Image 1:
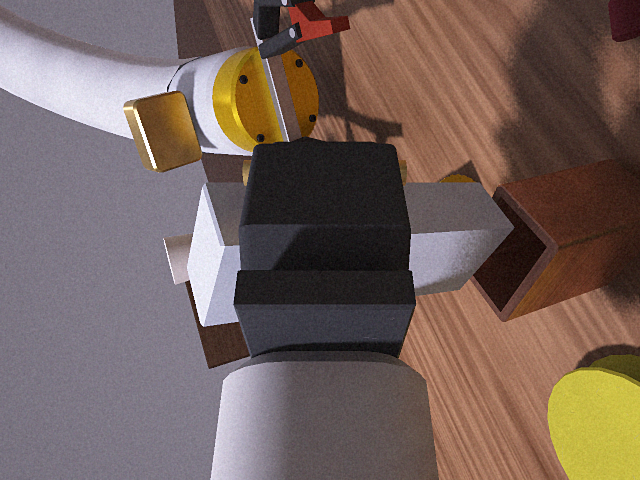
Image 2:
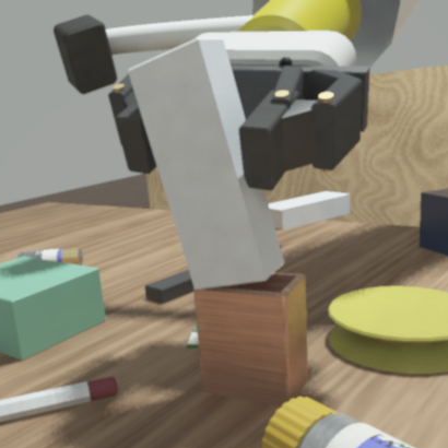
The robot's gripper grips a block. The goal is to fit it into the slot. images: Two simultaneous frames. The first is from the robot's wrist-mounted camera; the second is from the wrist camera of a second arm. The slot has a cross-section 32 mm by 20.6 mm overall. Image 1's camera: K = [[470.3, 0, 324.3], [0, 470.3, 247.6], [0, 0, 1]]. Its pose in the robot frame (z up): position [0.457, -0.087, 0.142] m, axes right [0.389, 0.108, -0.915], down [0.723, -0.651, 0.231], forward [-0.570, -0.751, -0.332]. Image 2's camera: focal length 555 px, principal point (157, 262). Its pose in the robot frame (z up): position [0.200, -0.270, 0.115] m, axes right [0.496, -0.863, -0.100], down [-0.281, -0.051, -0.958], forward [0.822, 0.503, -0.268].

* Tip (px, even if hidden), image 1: (471, 238)
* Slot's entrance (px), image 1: (500, 256)
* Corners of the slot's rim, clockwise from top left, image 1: (500, 196), (547, 246), (500, 312), (464, 264)
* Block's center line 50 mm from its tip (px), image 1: (332, 248)
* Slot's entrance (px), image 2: (249, 281)
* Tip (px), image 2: (239, 277)
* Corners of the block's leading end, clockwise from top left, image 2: (197, 289), (217, 274), (282, 265), (265, 280)
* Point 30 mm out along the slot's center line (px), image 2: (244, 206)
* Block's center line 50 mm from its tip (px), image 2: (202, 149)
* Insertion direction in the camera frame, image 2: [0.10, 0.96, 0.27]
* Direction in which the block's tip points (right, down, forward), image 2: [0.30, 0.94, 0.18]
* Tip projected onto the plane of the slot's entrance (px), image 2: (240, 288)
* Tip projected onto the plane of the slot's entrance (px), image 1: (482, 234)

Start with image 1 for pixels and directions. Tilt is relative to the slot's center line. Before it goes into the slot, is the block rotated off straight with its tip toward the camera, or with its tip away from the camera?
It's rotated with its tip away from the camera.

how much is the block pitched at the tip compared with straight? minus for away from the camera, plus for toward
-10°

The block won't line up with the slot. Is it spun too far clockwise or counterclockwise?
It's spun 3° too far clockwise.

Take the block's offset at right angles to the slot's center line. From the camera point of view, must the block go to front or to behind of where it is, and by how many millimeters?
To front, 5.1 mm

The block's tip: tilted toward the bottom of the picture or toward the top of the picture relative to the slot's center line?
Down
